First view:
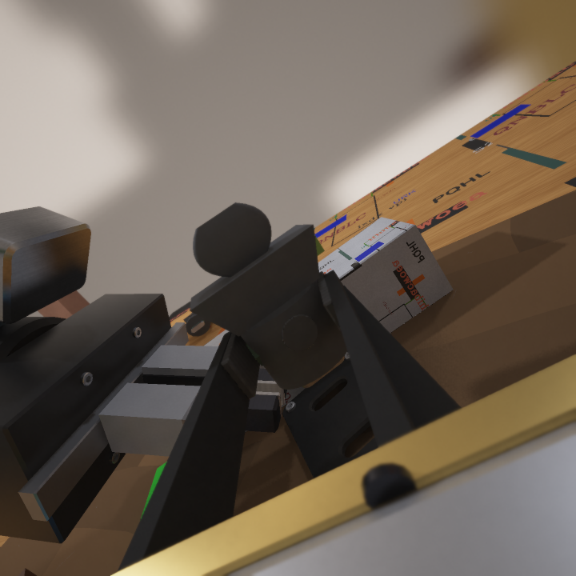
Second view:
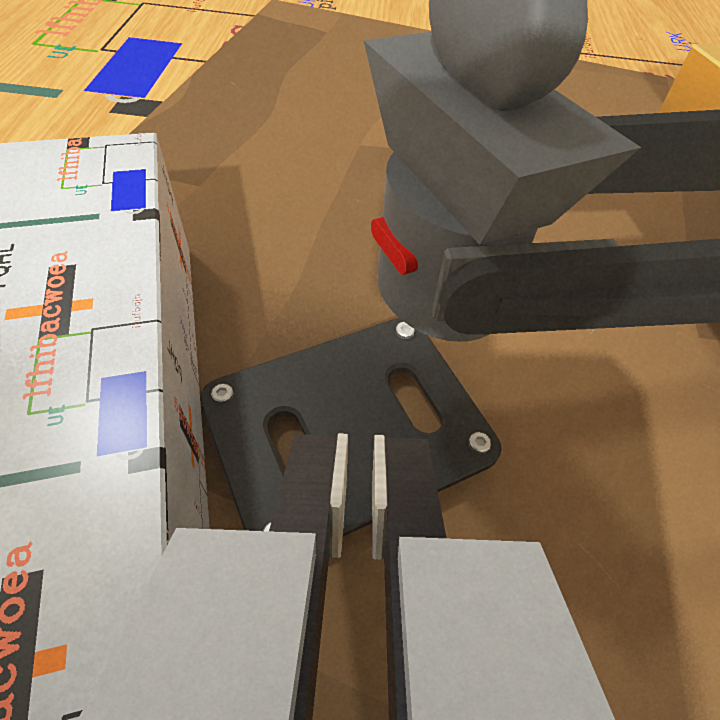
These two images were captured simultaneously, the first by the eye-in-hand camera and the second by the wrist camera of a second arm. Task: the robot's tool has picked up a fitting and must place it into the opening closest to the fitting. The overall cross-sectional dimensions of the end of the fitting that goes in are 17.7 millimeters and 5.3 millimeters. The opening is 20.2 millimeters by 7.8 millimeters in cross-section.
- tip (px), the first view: (323, 371)
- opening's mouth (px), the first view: (362, 433)
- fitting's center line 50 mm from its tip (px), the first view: (236, 245)
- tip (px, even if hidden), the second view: (435, 308)
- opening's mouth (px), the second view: (415, 396)
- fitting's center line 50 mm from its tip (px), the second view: (496, 35)
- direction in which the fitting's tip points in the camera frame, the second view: [-0.04, 0.62, 0.78]
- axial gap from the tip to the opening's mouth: 30.0 mm
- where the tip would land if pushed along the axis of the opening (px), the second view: (413, 386)
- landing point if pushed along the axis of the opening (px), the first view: (370, 430)
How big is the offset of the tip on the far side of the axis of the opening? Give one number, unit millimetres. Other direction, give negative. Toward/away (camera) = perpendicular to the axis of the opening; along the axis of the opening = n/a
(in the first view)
-1.0
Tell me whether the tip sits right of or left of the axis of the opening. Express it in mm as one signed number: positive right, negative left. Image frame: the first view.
2.9
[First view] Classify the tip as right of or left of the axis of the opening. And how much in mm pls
right, 2.9 mm
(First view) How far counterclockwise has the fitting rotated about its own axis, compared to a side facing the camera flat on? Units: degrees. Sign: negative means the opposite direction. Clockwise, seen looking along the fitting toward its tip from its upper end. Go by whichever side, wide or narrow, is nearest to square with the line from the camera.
3.3
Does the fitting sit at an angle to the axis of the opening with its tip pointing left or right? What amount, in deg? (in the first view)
left, 3.4°
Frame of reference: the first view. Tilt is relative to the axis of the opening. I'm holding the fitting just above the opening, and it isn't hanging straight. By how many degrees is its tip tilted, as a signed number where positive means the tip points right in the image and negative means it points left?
-3.4°
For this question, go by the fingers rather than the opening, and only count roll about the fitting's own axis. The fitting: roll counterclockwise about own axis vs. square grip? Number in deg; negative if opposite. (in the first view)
17.0
